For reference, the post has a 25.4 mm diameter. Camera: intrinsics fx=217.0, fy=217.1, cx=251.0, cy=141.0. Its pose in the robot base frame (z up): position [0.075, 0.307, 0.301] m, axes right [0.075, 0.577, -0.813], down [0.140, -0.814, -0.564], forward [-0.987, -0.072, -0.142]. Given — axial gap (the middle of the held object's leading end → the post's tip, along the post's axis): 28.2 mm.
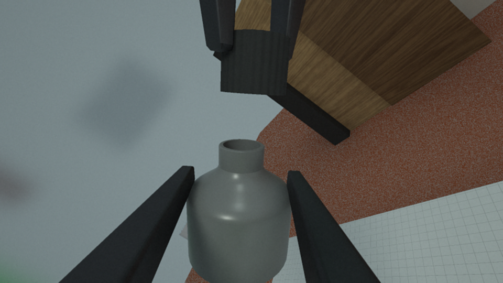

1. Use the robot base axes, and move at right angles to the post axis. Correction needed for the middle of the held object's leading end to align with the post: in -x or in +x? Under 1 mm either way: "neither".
-x
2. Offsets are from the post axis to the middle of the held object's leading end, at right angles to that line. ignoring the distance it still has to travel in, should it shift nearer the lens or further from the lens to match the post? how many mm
further from the lens, 7.6 mm
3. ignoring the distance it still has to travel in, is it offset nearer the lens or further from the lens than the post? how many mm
nearer the lens, 7.6 mm
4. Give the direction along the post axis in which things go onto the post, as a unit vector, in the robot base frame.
[-0.13, -0.83, -0.55]
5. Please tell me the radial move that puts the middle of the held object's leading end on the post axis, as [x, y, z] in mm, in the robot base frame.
[-7.8, -1.5, 4.1]
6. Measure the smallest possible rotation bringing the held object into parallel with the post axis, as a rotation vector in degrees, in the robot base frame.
[1, 1, -1]
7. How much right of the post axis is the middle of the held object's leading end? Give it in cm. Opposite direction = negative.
0.47
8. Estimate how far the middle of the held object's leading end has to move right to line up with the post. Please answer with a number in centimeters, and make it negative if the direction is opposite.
-0.47
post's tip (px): (241, 144)
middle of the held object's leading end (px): (252, 93)
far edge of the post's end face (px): (242, 139)
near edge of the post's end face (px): (241, 151)
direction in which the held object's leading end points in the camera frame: [-0.06, 0.97, 0.24]
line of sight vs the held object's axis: 89°
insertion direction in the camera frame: [-0.04, 0.96, 0.26]
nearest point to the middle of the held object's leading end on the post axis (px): (243, 92)
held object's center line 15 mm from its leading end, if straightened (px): (254, 60)
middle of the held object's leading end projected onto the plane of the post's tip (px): (250, 149)
